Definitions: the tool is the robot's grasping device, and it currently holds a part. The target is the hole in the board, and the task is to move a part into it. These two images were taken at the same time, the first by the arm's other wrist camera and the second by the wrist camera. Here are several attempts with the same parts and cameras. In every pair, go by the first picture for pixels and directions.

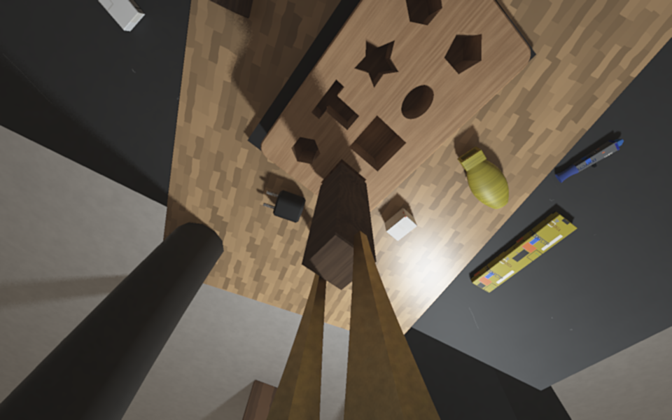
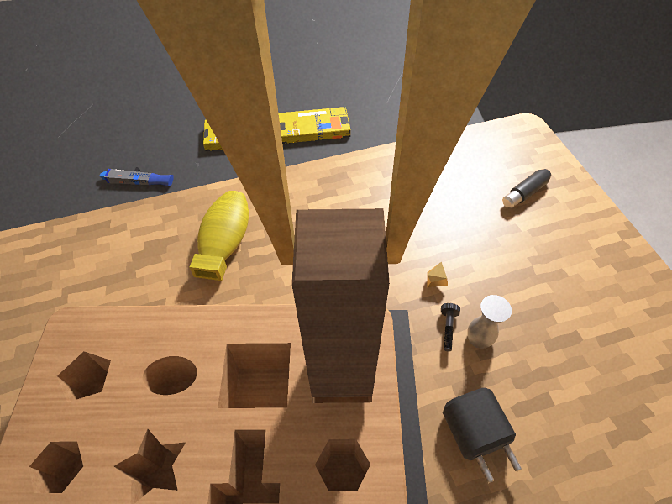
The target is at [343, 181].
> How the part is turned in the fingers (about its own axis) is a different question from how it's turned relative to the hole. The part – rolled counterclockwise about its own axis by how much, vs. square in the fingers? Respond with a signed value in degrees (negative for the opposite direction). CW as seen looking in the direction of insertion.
0

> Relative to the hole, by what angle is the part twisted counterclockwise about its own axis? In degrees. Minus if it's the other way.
0

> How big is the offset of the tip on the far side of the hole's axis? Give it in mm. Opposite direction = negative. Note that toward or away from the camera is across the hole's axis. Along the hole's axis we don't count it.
0.0

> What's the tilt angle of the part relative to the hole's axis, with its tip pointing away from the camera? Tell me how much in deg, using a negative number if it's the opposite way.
0

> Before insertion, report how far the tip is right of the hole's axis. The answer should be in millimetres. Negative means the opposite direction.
0.0

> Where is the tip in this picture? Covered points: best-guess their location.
[343, 184]

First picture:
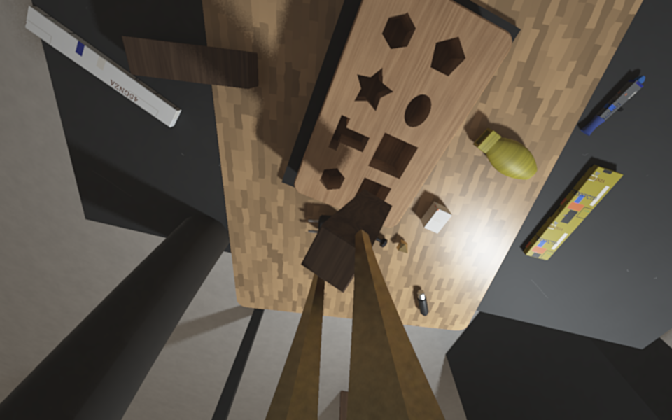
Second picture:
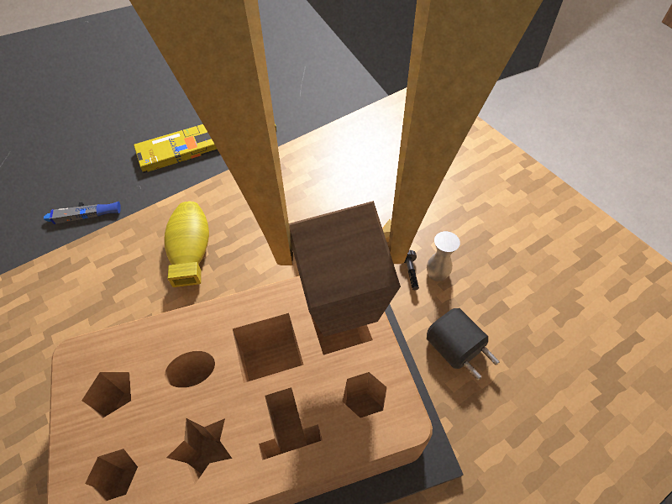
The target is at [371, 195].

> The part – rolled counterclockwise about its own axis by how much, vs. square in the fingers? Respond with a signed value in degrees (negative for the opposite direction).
15

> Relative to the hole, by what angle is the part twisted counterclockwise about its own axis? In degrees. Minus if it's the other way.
-2

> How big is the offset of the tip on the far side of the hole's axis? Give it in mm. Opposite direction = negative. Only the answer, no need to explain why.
-0.8

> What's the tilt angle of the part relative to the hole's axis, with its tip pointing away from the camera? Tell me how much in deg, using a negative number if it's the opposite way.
17

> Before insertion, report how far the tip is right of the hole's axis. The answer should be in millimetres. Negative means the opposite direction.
-3.5

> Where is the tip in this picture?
[370, 210]

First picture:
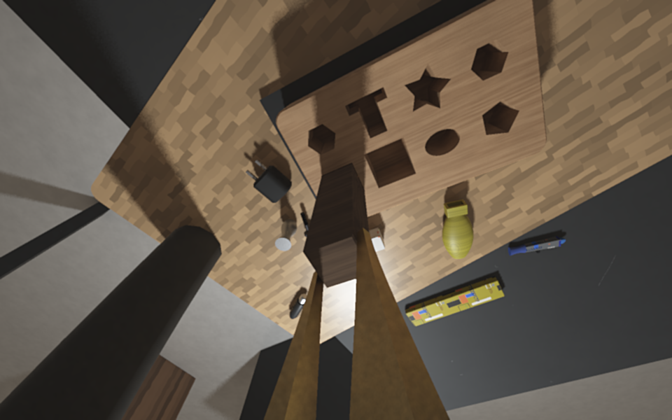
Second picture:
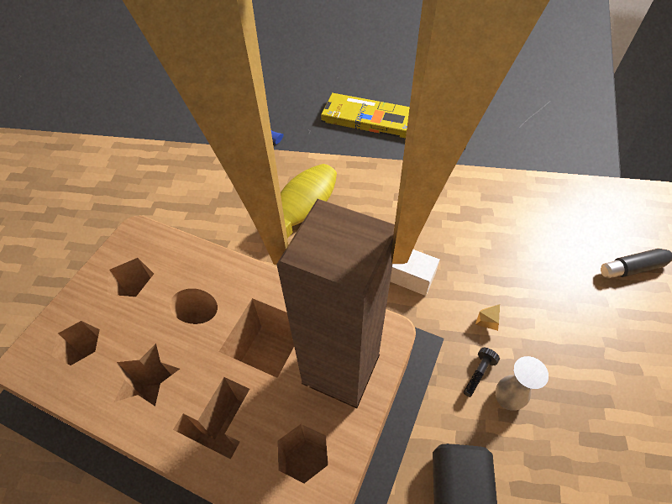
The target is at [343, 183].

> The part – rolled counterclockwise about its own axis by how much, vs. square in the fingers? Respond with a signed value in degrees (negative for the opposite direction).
-25

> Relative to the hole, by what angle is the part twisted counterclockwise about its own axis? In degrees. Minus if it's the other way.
0

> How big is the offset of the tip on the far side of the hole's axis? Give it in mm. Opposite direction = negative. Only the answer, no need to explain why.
0.0

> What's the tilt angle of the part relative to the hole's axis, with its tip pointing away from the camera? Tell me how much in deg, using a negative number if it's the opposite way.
0

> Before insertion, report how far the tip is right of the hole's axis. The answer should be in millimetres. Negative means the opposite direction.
0.0

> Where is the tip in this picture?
[343, 183]

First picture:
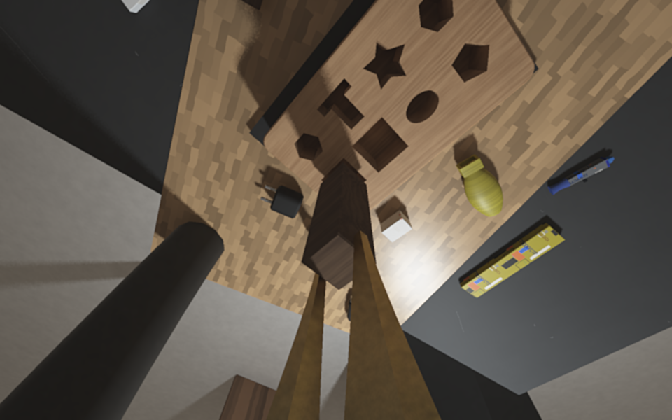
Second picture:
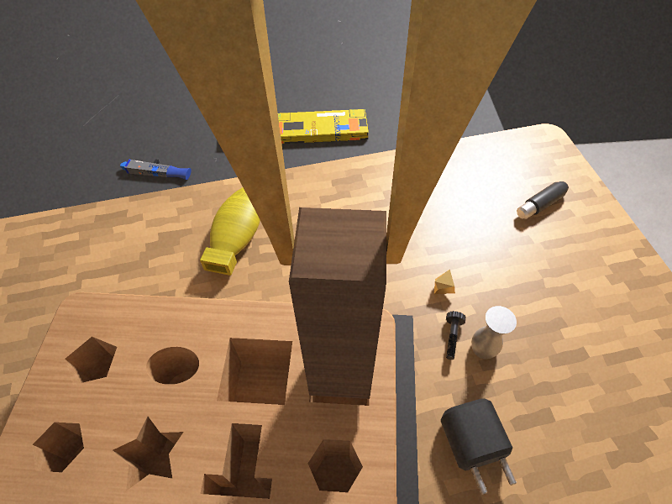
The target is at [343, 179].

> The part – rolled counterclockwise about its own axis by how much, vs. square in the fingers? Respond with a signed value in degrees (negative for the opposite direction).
-4

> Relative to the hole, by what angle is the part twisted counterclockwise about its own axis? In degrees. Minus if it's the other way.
0

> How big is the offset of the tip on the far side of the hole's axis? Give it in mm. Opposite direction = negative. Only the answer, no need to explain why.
0.2

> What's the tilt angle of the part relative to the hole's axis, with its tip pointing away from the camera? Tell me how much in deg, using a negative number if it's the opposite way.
0

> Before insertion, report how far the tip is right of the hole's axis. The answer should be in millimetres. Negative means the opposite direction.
-0.2

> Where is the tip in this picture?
[343, 183]

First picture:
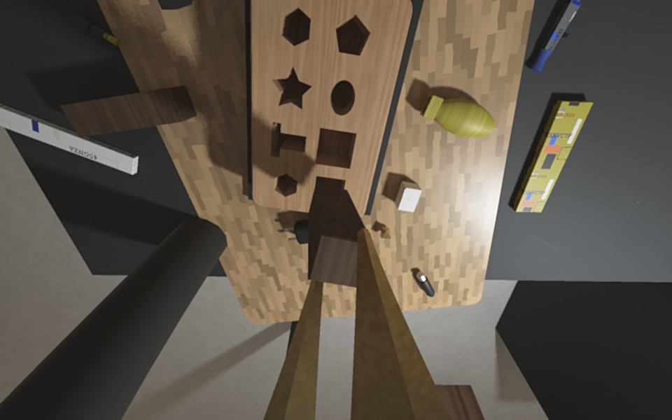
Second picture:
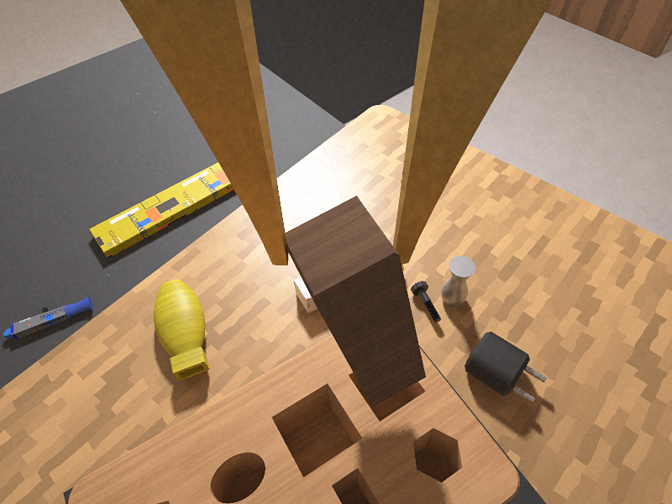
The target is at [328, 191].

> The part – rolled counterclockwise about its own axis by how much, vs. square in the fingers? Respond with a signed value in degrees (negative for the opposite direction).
25

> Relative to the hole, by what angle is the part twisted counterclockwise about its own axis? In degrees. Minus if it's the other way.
-7

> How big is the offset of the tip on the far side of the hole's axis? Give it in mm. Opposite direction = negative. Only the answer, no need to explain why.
-3.3

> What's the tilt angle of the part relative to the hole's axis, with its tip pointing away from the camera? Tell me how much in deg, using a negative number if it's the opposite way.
10

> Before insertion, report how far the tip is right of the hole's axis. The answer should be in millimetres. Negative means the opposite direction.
-0.5

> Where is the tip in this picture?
[327, 201]

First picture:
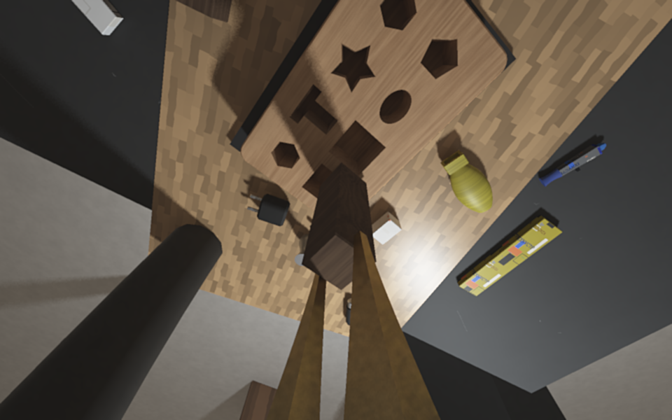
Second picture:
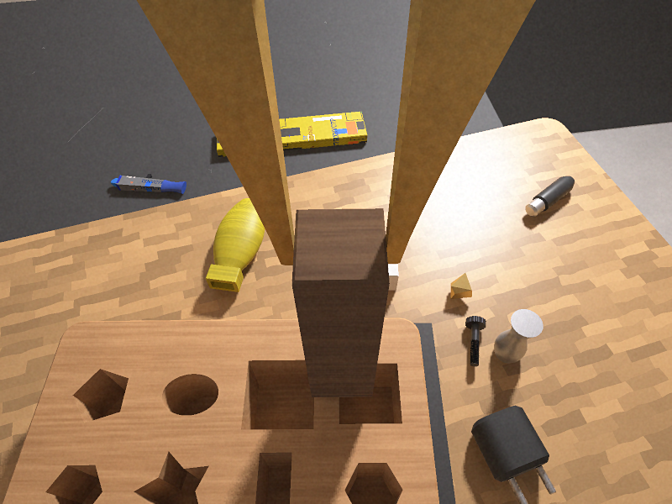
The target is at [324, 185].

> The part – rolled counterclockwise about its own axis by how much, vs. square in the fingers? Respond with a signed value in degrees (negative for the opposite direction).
0

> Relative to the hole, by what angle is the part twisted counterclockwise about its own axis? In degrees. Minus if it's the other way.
0

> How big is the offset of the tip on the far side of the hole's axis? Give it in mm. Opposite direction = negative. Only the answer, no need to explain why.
-6.2

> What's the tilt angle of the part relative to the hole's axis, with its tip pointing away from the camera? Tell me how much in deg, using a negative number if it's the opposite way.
0

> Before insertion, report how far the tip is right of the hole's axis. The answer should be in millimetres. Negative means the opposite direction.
19.5

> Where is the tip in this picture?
[343, 184]
